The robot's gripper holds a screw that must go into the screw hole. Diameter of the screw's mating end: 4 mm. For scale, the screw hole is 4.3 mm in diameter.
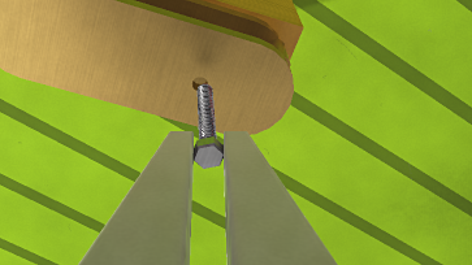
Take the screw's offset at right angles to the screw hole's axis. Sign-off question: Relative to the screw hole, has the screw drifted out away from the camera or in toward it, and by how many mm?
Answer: In toward the camera, 2.9 mm
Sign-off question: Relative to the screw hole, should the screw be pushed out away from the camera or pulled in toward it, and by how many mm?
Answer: Out away from the camera, 2.9 mm
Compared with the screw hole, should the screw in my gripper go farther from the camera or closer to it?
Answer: It should go farther from the camera.
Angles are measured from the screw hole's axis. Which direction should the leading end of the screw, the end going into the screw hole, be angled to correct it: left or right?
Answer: right
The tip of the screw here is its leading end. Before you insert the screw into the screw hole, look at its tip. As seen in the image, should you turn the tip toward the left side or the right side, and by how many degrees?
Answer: The right side, 2 degrees
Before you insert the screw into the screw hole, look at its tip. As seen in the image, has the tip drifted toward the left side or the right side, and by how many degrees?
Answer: The left side, 2 degrees
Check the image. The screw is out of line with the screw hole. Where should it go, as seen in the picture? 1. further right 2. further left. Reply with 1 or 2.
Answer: 2
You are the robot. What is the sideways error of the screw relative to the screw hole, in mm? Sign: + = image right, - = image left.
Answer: +1.3 mm
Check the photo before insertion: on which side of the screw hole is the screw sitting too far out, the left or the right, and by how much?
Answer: The right, 1.3 mm
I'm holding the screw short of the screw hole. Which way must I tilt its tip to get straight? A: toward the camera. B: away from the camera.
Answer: B
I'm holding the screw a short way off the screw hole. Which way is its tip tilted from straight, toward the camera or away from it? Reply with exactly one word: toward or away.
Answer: toward
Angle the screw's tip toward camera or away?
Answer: away
